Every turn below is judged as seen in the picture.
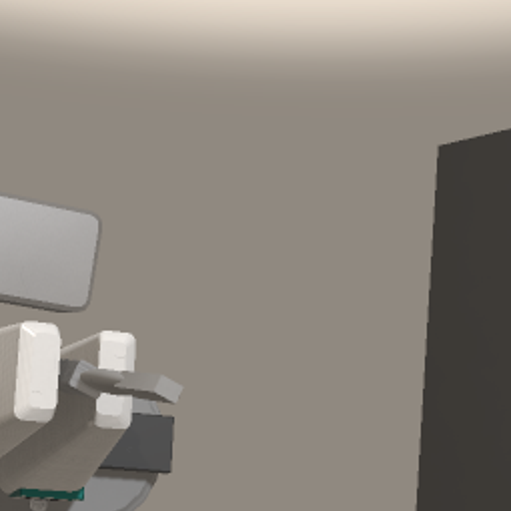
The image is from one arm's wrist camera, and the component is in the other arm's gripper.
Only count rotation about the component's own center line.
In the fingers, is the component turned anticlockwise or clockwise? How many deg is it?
clockwise, 21°
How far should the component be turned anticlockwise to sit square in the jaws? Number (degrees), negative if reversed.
21
